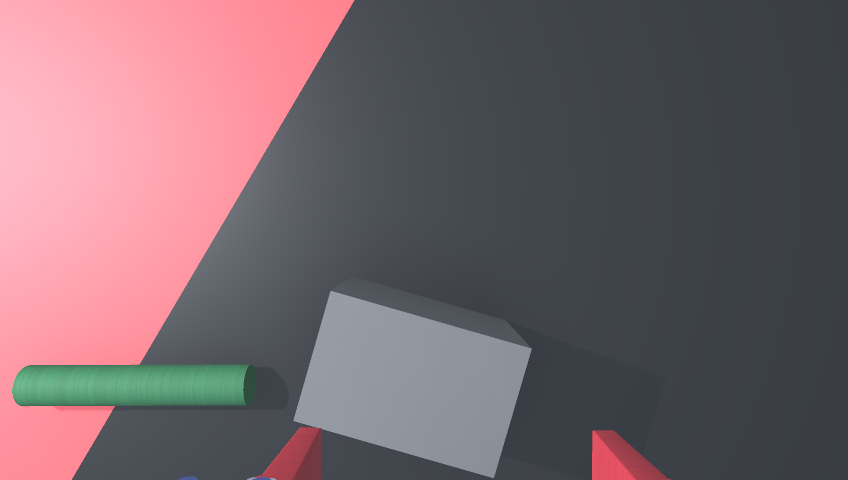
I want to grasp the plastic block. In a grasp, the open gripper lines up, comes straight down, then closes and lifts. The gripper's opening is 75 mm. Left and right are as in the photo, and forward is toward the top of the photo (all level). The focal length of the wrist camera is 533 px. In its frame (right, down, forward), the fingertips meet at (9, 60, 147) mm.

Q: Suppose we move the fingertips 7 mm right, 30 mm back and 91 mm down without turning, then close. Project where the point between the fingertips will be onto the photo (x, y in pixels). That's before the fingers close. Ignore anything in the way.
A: (459, 437)

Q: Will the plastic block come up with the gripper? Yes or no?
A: No
